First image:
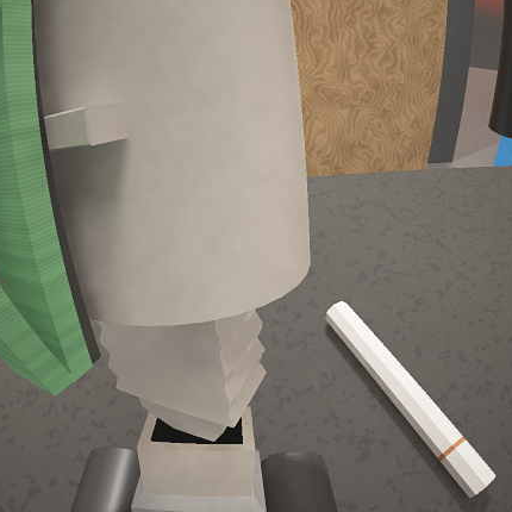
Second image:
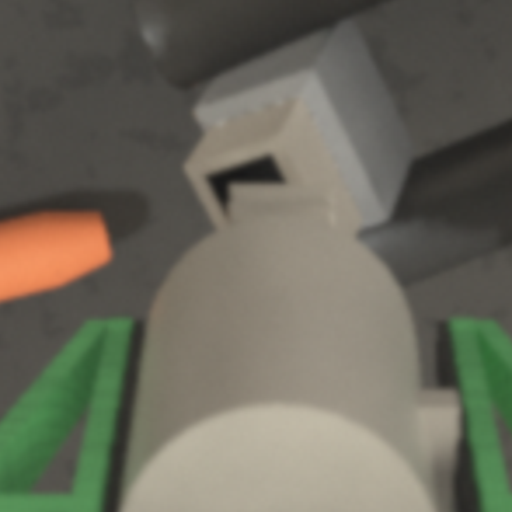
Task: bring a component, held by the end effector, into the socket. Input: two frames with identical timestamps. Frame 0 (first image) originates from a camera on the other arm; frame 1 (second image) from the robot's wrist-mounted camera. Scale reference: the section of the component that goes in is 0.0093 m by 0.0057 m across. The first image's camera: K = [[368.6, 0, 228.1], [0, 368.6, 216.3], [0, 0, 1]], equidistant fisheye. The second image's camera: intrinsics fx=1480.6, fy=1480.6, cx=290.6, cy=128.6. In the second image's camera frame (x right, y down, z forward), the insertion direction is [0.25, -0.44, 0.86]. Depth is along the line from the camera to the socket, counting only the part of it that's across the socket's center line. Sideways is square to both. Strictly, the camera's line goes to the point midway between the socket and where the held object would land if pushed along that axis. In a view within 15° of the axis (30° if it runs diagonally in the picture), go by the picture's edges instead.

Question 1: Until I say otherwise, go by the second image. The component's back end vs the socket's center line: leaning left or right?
right

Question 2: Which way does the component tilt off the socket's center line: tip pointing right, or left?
left

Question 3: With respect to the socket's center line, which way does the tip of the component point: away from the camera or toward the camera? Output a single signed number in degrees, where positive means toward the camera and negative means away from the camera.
-5.9

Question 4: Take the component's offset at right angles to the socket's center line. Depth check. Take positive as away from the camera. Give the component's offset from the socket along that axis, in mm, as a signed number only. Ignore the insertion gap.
-2

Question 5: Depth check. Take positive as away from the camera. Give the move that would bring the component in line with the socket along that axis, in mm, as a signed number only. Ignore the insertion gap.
+2

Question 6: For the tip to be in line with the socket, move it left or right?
left

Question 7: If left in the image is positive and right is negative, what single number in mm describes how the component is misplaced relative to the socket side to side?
-1 mm

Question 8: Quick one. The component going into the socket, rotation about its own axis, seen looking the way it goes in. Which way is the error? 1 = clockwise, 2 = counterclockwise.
1
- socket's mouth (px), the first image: (198, 426)
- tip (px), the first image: (200, 425)
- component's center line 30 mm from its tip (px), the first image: (145, 132)
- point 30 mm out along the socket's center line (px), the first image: (193, 158)
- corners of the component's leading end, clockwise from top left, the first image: (187, 410), (226, 421), (213, 441), (173, 428)
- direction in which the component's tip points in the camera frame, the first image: [0.11, 0.95, 0.29]
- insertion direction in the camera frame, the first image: [0.00, 1.00, 0.07]
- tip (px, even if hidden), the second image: (282, 215)
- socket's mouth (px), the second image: (264, 215)
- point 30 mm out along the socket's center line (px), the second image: (143, 442)
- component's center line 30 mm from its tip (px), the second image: (279, 458)
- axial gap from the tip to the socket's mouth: 2 mm
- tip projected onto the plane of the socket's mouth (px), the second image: (288, 202)
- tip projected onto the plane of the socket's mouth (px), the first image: (200, 439)

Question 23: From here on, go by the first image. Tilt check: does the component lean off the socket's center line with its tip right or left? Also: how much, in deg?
right, 7.3°

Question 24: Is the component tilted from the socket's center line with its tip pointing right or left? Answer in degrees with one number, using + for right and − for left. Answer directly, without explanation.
+7.3
